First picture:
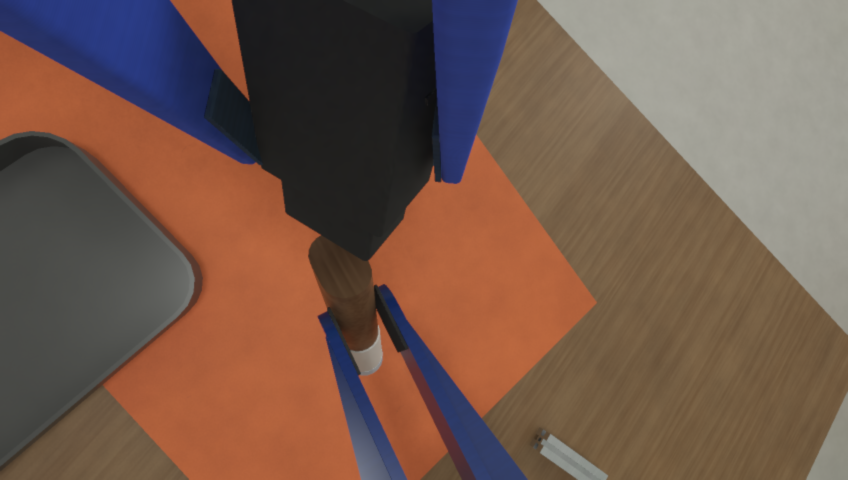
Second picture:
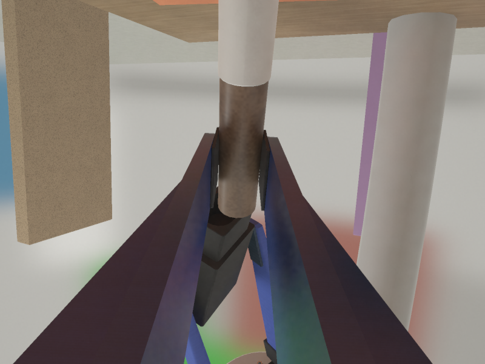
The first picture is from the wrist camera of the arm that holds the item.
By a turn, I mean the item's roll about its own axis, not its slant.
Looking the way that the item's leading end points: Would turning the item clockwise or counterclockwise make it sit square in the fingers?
counterclockwise
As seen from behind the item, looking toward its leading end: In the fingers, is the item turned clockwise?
yes
